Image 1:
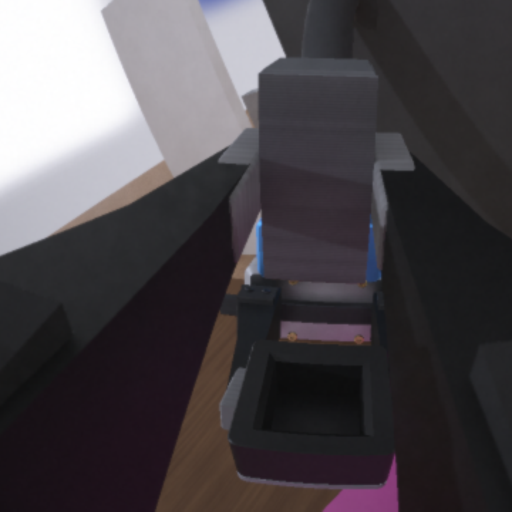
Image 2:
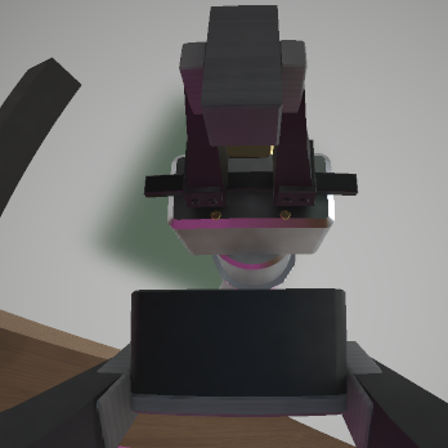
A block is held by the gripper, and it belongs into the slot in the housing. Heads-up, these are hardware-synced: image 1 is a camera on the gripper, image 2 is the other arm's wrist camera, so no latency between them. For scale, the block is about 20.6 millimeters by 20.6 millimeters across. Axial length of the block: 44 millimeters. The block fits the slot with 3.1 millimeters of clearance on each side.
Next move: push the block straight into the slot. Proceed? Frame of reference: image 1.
Yes. It's lined up and straight, so push it straight in.
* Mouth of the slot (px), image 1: (316, 392)
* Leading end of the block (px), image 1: (317, 257)
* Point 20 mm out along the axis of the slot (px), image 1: (316, 347)
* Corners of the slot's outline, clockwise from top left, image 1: (275, 356), (363, 361), (365, 430), (261, 424)
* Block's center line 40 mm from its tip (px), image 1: (321, 81)
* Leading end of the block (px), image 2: (243, 128)
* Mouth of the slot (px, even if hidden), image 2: (241, 302)
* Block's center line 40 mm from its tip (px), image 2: (244, 33)
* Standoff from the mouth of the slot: 47.5 mm
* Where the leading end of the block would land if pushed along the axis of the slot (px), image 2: (241, 301)
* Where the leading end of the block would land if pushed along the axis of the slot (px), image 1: (316, 387)
